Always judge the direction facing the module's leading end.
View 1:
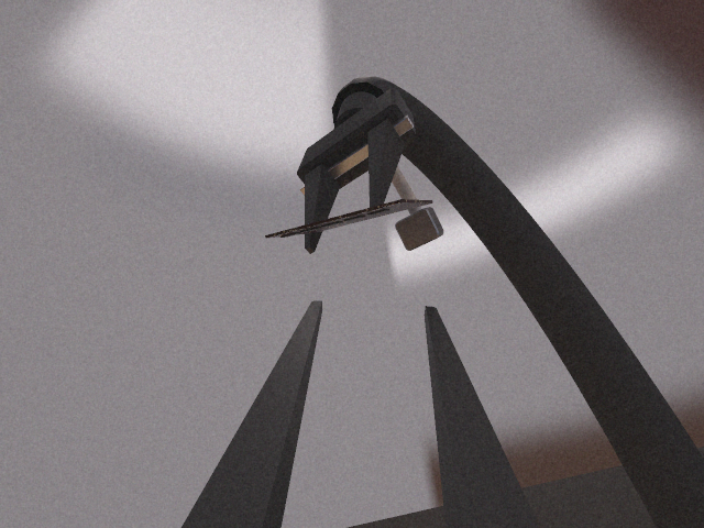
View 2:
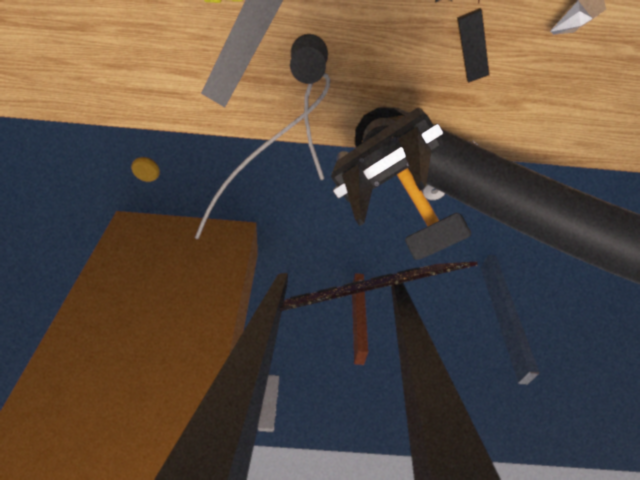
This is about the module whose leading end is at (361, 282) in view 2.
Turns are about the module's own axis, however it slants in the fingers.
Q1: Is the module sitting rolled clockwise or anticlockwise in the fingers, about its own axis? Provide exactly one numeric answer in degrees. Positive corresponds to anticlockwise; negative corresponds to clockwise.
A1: -16
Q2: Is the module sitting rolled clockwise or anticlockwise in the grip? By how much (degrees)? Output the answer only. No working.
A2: clockwise, 16°
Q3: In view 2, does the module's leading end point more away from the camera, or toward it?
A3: away
